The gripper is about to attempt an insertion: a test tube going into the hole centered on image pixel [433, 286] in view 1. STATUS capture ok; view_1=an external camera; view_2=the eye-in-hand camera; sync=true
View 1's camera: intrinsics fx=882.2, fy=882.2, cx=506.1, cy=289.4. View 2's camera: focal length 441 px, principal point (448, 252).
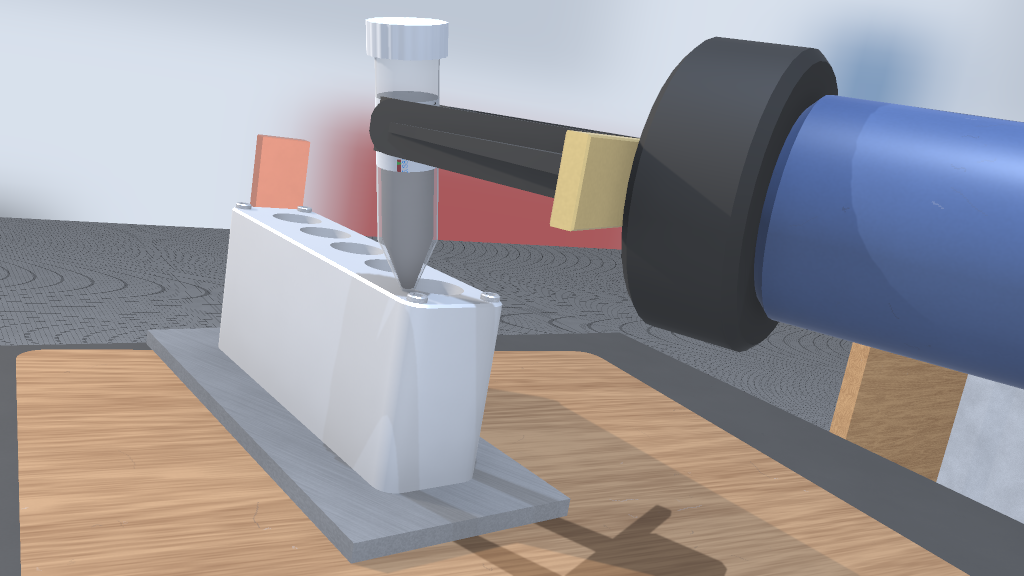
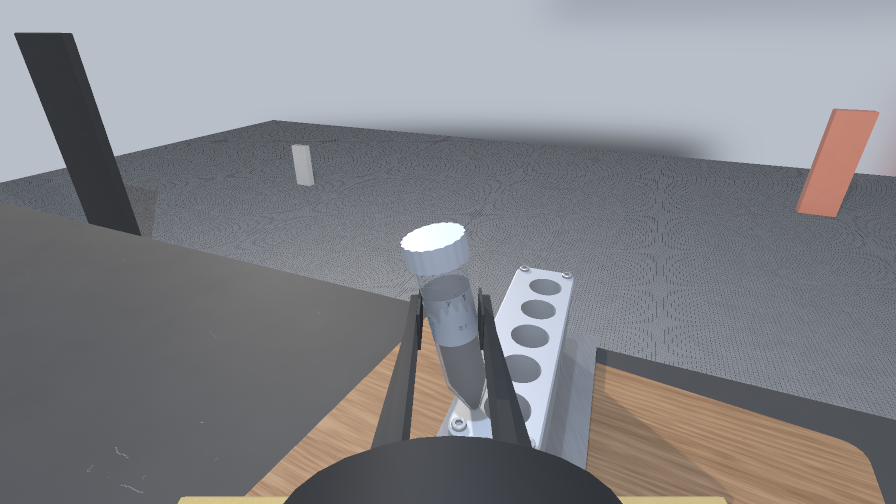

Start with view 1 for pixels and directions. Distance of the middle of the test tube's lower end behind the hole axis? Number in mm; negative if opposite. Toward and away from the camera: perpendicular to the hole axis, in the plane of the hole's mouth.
-12

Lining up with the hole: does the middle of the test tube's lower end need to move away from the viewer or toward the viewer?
Away

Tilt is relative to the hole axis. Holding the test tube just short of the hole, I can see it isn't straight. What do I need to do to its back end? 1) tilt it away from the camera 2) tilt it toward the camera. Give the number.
1

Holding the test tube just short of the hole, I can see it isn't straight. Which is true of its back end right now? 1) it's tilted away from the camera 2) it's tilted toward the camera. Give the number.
2

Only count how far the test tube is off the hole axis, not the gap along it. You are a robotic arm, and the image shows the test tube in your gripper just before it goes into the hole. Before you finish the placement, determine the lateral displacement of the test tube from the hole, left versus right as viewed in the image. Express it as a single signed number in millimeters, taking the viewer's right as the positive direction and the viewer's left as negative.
-9 mm

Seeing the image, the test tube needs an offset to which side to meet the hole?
The right

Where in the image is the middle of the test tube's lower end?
(407, 288)

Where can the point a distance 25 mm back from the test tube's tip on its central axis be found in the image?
(407, 219)

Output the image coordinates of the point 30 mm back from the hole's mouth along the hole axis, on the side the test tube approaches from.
(446, 204)

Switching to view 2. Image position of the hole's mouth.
(507, 408)

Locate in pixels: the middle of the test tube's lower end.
(474, 407)

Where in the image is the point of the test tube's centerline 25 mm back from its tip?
(464, 365)

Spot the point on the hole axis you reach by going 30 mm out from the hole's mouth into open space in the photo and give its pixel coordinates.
(511, 357)

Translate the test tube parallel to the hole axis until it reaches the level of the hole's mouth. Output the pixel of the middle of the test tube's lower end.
(474, 408)

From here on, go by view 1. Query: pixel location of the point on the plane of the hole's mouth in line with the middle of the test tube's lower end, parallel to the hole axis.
(407, 290)

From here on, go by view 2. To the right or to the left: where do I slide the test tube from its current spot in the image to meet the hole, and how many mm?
To the right, 15 mm

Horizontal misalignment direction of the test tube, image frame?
left
